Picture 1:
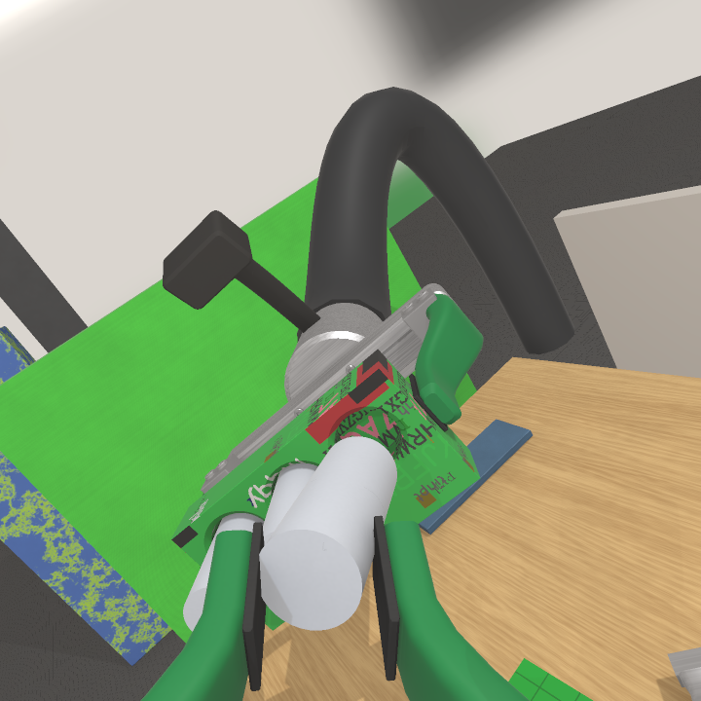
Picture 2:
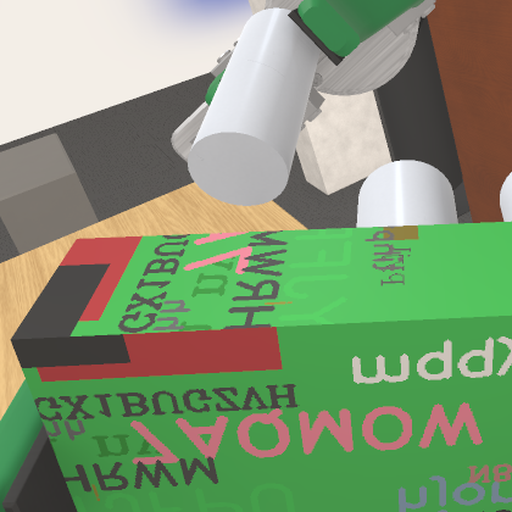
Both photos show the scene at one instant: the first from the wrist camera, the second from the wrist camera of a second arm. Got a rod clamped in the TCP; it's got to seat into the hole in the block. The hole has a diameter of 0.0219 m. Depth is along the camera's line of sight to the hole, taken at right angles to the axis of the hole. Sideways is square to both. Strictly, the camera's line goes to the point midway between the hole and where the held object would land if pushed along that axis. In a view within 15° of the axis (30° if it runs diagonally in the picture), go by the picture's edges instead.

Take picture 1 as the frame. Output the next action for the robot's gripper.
Tilt the rod's rear end 10 deg right and 6 deg away from the camera, pivoting on its tip. Shift the rod 2.3 mm right and 8.5 mm away from the camera. Then slide it straight in.
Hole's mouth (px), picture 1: (368, 444)
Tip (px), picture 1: (359, 472)
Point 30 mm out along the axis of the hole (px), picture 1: (368, 494)
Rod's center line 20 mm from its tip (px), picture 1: (342, 508)
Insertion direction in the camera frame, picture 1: [0.03, -0.29, 0.96]
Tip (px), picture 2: (238, 170)
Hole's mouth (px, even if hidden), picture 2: (230, 321)
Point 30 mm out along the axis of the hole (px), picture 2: (260, 213)
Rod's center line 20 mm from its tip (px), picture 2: (259, 109)
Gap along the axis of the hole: 33.6 mm
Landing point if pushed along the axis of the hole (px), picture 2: (196, 283)
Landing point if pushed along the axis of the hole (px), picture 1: (361, 419)
